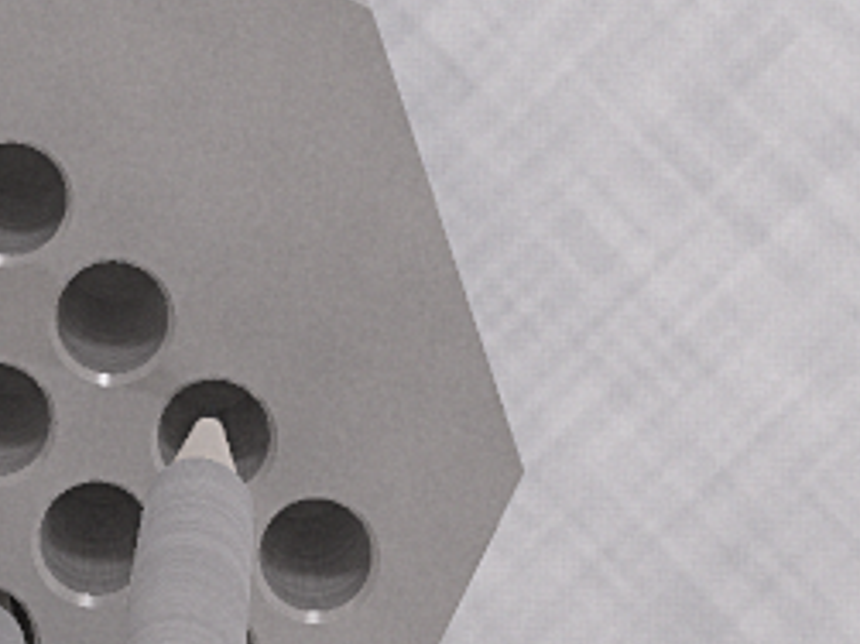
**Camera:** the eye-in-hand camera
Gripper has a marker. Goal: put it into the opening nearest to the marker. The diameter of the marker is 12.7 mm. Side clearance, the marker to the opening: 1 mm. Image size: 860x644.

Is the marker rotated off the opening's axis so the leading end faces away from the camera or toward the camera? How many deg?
Toward, 1°
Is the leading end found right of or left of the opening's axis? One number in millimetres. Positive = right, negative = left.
0
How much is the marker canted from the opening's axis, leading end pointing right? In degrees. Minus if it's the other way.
+5
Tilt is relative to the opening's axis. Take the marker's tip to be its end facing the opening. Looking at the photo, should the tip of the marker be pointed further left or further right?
It should be pointed further left.
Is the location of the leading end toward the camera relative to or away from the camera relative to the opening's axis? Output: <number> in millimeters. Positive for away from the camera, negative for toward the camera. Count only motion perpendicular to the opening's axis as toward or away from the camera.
-4
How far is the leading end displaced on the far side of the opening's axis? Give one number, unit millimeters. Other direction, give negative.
-4
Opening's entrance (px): (214, 440)
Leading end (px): (211, 409)
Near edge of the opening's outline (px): (210, 383)
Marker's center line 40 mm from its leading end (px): (187, 611)
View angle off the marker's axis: 28°
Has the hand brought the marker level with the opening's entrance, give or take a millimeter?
Yes
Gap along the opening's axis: 0 mm
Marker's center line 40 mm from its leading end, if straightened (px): (222, 606)
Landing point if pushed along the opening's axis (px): (211, 408)
